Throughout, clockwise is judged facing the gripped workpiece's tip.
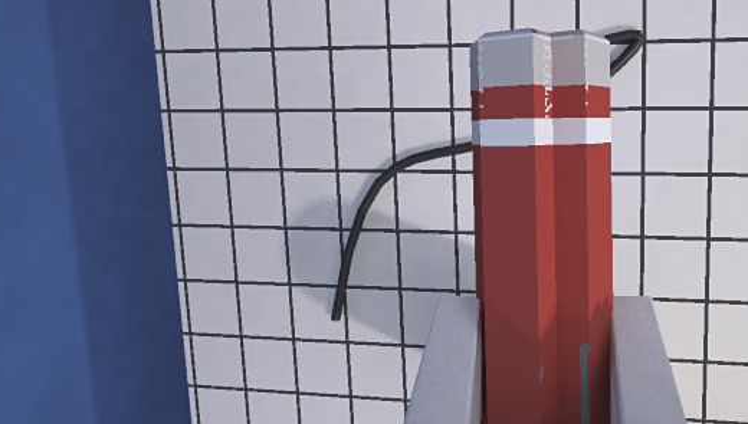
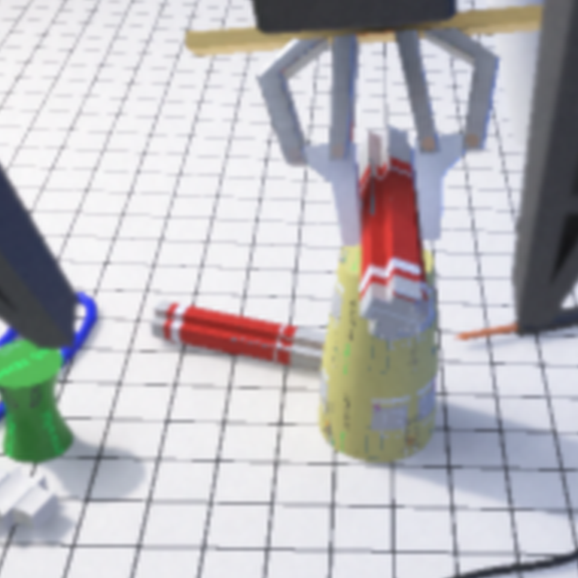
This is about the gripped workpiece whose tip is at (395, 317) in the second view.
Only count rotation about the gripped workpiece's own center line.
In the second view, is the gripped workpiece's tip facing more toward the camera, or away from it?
Toward

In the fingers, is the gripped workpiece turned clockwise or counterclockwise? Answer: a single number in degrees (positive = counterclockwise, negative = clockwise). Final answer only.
-29
